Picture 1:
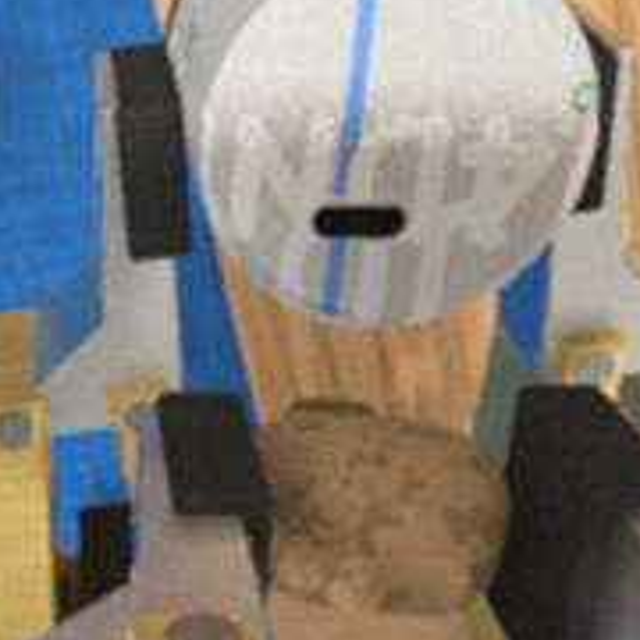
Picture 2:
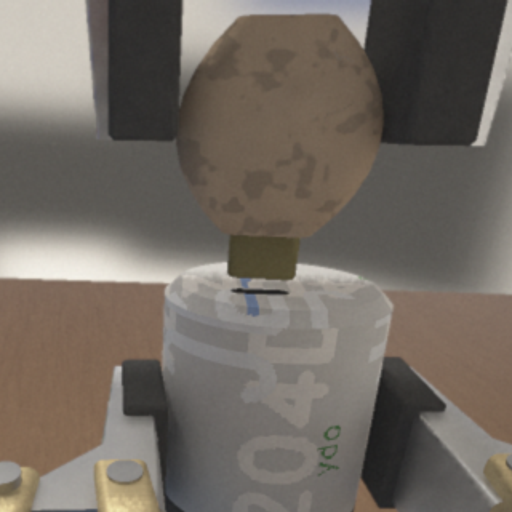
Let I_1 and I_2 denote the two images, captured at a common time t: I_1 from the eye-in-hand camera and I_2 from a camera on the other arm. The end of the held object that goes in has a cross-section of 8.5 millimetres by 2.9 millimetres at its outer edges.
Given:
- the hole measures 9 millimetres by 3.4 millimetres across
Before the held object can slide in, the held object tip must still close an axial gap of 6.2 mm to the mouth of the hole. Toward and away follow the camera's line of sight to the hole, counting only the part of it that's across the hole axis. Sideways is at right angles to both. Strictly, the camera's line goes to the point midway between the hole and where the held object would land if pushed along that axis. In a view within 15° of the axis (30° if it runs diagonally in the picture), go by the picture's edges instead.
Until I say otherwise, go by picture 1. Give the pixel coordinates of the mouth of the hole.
(359, 221)
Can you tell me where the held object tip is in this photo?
(330, 412)
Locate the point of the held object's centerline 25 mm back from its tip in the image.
(392, 564)
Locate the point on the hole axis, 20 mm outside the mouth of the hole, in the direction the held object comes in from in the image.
(412, 305)
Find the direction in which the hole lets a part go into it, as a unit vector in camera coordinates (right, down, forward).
[-0.03, -0.47, 0.88]
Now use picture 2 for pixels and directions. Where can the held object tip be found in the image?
(260, 276)
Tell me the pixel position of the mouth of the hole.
(259, 291)
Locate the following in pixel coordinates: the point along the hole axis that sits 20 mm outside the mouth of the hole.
(273, 153)
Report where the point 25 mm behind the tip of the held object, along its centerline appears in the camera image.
(283, 49)
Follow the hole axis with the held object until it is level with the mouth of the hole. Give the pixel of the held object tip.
(255, 324)
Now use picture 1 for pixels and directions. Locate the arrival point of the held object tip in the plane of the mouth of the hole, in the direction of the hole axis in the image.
(318, 383)
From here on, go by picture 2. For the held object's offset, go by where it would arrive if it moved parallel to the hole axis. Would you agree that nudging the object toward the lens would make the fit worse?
Yes
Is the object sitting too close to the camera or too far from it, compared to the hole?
Too close
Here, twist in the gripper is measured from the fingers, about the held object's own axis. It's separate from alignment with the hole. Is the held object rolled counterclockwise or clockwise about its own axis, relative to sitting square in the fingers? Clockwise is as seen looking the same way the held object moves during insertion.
clockwise
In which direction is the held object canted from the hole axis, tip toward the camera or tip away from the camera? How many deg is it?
away, 1°
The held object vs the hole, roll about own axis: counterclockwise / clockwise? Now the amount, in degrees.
clockwise, 4°
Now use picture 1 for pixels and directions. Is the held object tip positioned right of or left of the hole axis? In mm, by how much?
left, 10.3 mm
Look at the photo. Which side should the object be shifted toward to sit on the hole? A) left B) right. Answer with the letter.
B
